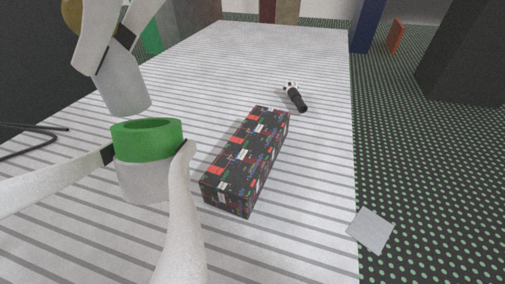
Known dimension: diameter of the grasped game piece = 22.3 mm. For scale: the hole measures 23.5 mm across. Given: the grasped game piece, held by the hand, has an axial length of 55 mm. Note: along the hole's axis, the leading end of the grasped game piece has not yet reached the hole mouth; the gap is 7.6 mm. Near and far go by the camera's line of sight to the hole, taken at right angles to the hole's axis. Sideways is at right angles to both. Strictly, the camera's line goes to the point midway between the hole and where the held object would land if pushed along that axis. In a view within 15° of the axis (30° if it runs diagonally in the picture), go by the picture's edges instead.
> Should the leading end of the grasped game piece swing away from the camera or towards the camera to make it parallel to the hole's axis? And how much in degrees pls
towards, 16 degrees
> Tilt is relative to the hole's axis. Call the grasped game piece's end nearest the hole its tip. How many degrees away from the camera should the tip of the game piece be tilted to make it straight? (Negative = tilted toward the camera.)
-16°
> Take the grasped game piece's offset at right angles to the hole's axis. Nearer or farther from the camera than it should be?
farther
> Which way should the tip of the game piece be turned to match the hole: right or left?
Left
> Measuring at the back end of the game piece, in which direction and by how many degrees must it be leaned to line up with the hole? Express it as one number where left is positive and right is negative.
-11°
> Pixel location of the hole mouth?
[147, 123]
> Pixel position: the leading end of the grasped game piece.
[131, 107]
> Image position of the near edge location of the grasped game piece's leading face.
[134, 115]
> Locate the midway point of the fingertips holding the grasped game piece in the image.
[102, 61]
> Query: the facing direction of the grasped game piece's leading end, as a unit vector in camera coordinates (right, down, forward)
[0.05, 0.79, 0.61]
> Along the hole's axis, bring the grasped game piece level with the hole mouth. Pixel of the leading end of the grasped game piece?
[134, 120]
